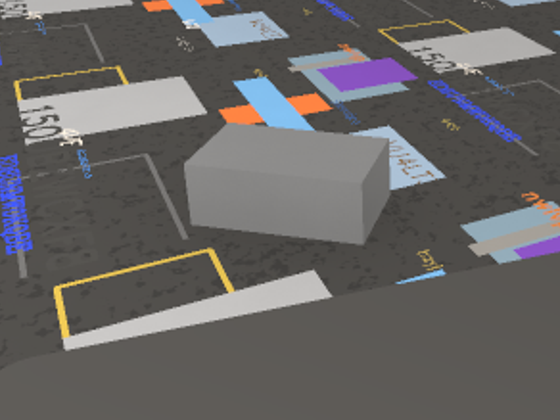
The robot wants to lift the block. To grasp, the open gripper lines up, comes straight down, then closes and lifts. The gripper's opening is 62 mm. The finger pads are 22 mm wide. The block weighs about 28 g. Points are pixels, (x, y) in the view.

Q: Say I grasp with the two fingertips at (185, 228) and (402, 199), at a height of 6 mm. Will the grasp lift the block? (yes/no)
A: no
